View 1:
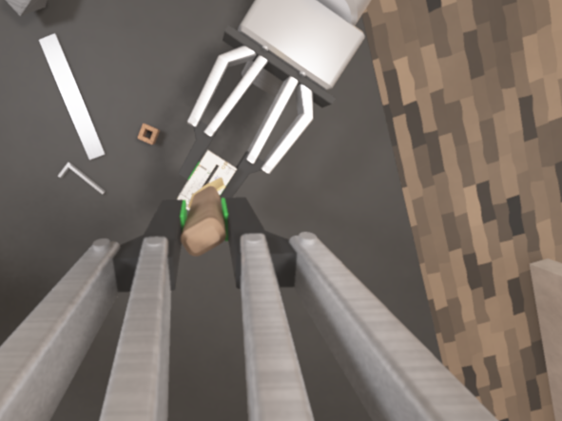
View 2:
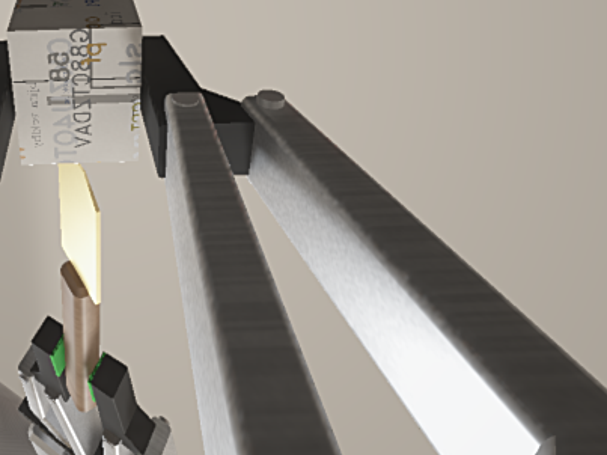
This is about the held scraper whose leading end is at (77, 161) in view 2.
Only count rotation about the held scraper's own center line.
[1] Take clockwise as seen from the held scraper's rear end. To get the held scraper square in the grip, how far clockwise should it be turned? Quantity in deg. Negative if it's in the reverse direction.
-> 29

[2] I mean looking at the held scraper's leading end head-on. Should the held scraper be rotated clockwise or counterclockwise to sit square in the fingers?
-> Counterclockwise
